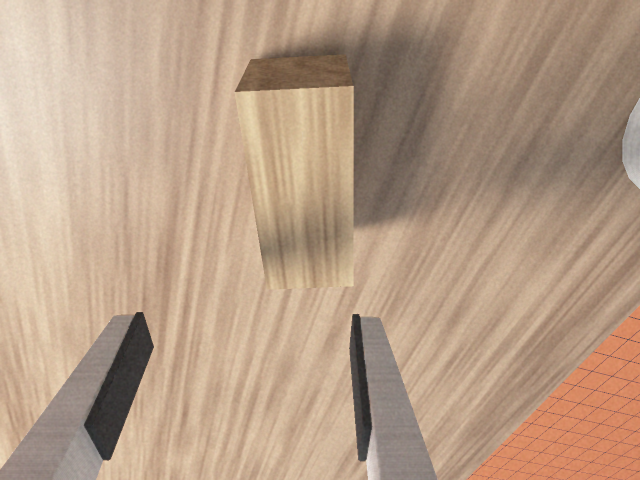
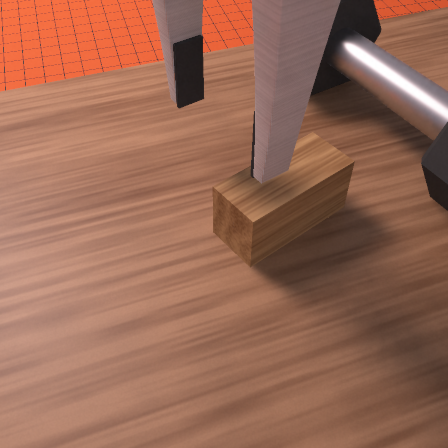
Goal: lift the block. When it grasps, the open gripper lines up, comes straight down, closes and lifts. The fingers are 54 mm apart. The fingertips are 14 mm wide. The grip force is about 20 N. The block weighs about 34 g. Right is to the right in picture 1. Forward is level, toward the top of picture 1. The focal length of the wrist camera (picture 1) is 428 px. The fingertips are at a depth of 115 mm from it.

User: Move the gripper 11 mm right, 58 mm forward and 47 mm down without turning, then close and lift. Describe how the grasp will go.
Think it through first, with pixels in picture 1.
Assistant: Open fingertips: [194, 57] and [388, 61]
Their height above the table: 9 mm
Way in: clear.
The fingers overlap it by 23 mm from their tips.
Width at the pads: 28 mm
Once gripped, the pads press on it head-on.
Weight: about 34 g
Center of mass: [304, 177], 31 mm horizontally from the middle of where it's gripped
The pads can hold that.
Answer: It's held firmly, and lifts cleanly.
